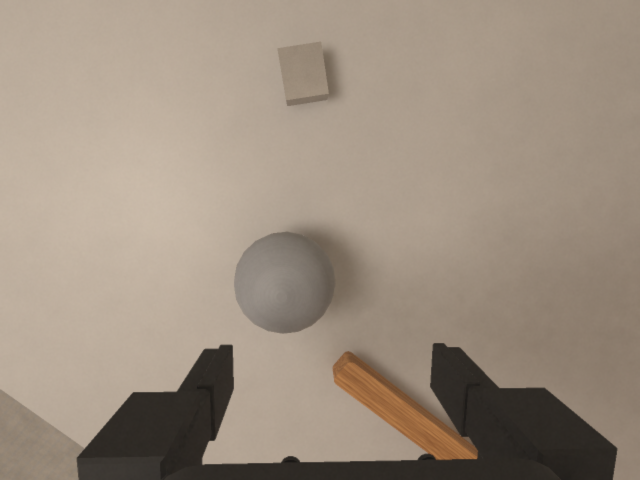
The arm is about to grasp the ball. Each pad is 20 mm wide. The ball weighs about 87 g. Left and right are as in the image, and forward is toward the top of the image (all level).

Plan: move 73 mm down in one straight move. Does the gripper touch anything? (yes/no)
yes

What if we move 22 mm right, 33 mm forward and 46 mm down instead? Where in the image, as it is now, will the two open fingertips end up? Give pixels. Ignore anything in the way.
(285, 274) and (442, 275)

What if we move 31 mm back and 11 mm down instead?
(240, 411) and (420, 408)

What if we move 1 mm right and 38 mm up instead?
(215, 420) and (471, 416)

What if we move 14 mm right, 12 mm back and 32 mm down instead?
(271, 358) and (434, 356)

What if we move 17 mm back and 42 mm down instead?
(249, 357) and (405, 356)

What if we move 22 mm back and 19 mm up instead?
(226, 437) and (444, 434)

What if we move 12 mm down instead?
(238, 354) and (422, 353)

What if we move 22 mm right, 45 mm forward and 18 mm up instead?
(274, 285) and (501, 285)
